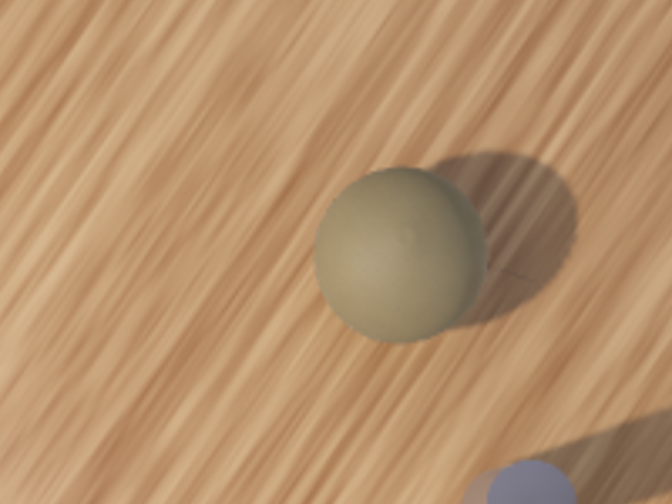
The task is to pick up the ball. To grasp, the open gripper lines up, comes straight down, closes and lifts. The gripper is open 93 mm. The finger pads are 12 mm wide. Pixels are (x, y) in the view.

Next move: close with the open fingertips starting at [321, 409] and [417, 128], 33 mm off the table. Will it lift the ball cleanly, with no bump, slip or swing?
Yes
